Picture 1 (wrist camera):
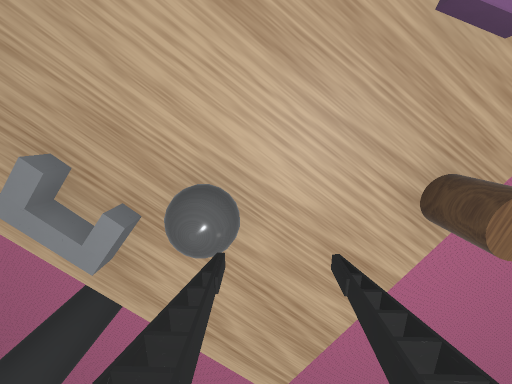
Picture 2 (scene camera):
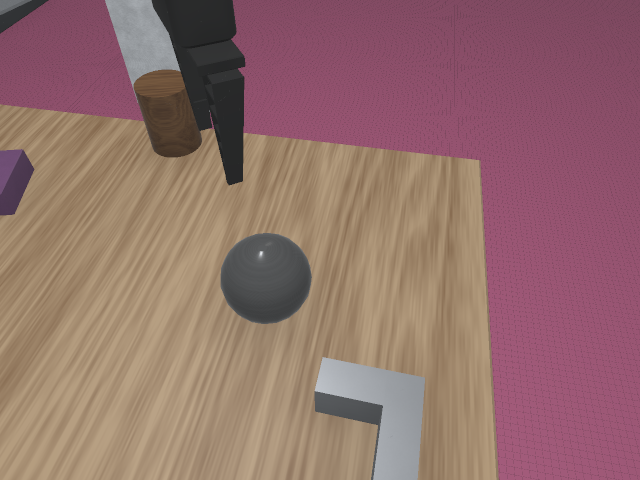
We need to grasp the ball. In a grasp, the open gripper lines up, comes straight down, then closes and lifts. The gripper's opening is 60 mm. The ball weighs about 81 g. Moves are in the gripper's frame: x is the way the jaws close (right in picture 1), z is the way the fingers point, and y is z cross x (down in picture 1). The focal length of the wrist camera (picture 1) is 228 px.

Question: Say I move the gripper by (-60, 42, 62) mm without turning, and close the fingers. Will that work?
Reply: No.

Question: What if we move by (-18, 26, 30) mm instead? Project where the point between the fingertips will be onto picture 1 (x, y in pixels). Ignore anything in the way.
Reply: (249, 269)

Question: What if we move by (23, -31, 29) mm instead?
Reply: (311, 194)

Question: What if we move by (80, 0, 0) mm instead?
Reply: (422, 262)

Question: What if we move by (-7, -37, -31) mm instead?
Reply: (267, 218)

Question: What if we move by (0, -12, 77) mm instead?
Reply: (272, 201)

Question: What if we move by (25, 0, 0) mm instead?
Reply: (322, 261)

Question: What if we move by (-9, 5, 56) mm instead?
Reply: (262, 228)

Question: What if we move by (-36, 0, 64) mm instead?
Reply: (229, 218)
